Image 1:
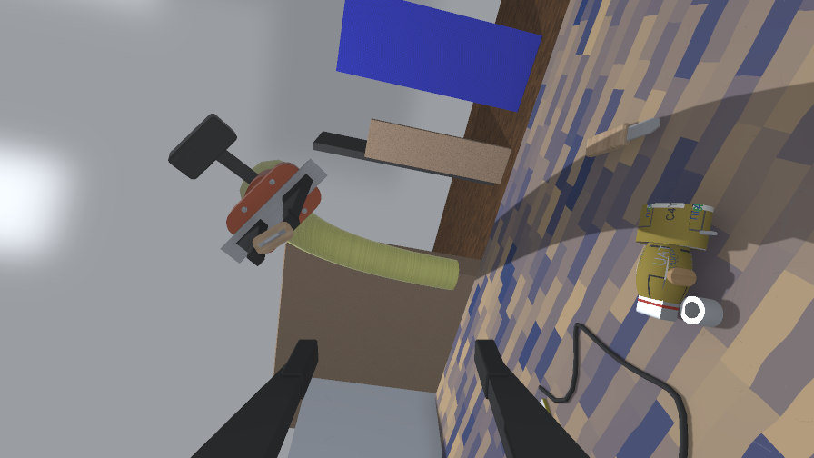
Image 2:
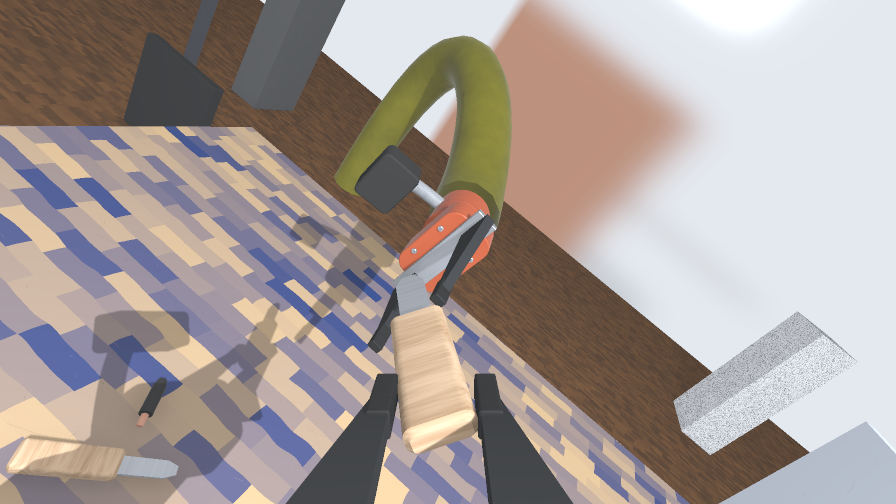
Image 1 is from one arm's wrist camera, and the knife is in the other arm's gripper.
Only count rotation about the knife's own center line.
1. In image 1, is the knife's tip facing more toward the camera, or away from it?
Toward
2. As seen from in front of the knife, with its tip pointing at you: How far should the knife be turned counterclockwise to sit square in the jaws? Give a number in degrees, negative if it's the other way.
14
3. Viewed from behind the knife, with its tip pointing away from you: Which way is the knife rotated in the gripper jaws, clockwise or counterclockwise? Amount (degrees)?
Counterclockwise, 14 deg
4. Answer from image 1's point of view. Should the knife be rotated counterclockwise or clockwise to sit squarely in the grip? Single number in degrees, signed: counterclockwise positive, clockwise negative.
14
